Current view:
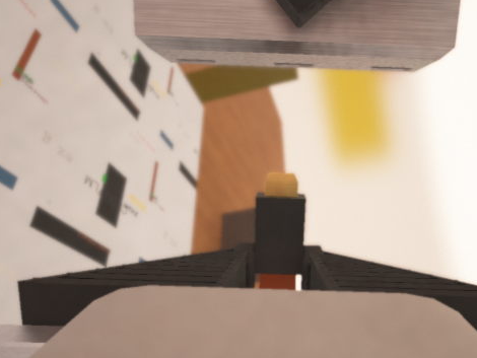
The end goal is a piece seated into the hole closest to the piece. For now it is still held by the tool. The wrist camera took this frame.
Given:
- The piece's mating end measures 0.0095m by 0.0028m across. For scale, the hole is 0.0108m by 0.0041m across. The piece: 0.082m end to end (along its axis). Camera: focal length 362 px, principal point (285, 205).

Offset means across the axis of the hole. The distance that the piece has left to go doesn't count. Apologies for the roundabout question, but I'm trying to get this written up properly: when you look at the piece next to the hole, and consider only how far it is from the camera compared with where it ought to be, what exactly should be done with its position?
Move it farther from the camera
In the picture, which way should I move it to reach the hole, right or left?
right
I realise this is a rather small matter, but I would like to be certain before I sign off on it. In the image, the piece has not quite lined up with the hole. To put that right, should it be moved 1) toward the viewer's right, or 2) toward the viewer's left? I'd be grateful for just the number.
1
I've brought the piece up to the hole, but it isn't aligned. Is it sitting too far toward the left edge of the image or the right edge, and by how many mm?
The left edge, 2.1 mm
